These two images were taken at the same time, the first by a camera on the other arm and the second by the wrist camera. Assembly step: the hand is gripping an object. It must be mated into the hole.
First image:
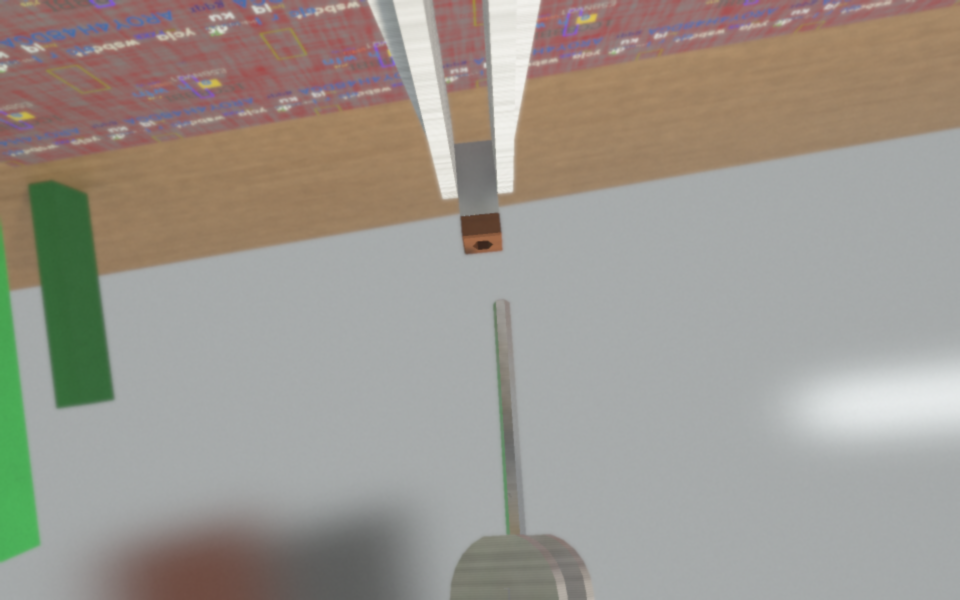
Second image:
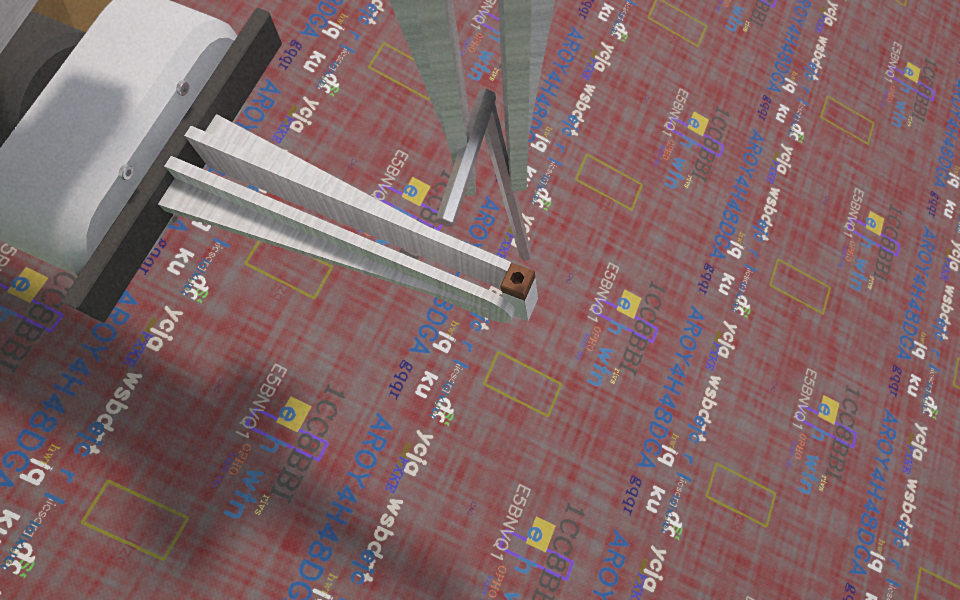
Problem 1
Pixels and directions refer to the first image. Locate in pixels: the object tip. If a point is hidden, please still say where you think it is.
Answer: (501, 302)

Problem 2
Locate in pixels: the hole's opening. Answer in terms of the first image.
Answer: (482, 245)

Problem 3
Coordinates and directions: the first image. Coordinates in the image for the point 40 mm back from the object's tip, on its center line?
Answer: (514, 501)

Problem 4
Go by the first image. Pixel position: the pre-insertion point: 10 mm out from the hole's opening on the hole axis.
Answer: (487, 287)

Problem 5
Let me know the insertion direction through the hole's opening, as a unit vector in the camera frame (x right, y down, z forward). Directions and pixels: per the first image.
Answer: [-0.08, -0.90, 0.42]

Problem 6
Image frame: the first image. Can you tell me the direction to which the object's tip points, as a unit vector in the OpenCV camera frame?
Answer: [-0.04, -0.89, 0.45]

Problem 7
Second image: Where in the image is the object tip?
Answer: (525, 255)

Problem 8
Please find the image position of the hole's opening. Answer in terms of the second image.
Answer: (517, 278)

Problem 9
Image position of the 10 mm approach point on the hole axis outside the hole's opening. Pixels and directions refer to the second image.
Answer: (514, 264)

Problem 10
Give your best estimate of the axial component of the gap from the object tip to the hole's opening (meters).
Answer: 0.0125 m

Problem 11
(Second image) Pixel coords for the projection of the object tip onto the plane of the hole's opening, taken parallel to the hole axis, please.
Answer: (528, 273)

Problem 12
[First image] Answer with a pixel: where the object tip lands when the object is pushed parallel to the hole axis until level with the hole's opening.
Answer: (495, 249)

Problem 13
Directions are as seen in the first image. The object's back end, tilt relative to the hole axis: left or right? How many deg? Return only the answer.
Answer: left, 2 deg

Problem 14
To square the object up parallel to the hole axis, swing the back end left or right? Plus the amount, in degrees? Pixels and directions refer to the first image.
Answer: right, 2 deg

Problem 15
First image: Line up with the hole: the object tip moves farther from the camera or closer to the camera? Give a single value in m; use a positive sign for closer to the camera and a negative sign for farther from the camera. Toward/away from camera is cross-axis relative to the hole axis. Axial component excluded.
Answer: 0.0024

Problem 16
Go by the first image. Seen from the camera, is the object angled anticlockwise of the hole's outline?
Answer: Yes

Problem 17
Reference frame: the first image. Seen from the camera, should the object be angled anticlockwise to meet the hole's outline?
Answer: No

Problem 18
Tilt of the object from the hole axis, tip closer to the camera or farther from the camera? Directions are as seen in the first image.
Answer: farther

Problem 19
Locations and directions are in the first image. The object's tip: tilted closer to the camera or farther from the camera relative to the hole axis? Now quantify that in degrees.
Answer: farther, 2 deg

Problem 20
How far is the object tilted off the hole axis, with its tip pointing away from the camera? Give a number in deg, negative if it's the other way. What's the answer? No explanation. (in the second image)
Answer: 1

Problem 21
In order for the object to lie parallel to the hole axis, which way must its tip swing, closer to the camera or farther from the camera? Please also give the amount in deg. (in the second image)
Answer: closer, 1 deg
